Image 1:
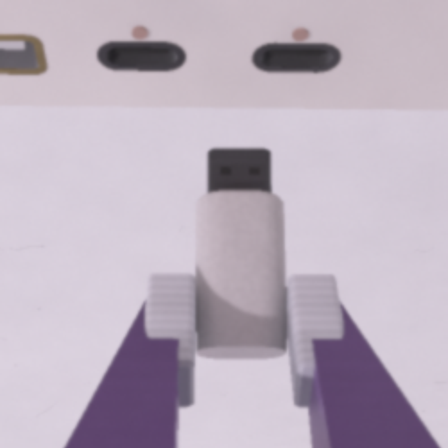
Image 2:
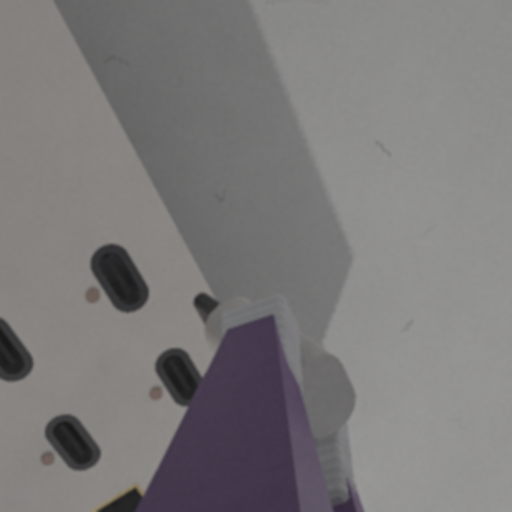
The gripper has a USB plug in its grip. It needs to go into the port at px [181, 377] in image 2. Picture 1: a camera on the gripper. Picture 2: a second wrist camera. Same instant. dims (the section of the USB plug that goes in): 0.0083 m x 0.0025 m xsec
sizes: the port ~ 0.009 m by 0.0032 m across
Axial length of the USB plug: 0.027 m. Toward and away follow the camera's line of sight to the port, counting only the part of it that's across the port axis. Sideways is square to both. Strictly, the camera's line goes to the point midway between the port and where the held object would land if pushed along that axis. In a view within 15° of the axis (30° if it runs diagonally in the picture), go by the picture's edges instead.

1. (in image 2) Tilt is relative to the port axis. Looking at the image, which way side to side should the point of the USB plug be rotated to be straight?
Right
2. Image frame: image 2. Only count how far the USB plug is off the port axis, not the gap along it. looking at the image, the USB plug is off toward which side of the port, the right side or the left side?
the right side
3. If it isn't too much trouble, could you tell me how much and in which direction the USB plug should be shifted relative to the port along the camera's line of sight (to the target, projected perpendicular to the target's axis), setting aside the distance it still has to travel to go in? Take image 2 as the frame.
12 mm away from the camera
